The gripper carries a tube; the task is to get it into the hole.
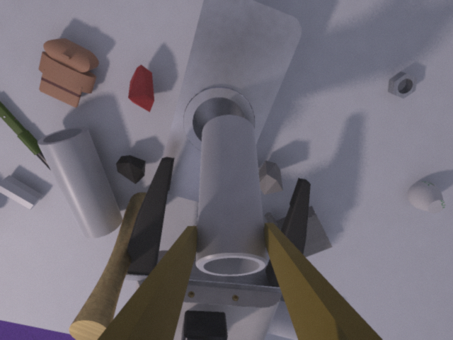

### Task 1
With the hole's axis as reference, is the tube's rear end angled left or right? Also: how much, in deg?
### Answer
1 degree right

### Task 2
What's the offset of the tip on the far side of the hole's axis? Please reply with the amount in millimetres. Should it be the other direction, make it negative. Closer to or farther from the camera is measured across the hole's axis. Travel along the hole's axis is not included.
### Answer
4.4

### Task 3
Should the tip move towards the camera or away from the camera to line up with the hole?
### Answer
Towards

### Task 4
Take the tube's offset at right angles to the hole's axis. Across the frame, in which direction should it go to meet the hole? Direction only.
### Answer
left

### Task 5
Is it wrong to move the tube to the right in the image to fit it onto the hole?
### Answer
Yes

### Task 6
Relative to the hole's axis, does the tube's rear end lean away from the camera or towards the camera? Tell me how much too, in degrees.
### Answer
27 degrees away

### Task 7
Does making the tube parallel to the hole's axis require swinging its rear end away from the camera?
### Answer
No

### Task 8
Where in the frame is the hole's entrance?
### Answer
[219, 123]

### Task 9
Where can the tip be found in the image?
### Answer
[228, 134]

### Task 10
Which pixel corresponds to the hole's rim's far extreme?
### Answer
[219, 148]

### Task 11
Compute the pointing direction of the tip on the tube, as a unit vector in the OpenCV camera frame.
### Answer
[-0.01, -0.82, 0.58]

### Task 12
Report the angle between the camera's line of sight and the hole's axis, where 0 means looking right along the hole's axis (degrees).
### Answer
19

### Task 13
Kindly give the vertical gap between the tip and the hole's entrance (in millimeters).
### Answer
8.0

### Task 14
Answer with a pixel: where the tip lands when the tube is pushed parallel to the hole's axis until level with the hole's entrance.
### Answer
[228, 129]

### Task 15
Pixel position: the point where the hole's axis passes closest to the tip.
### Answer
[218, 127]
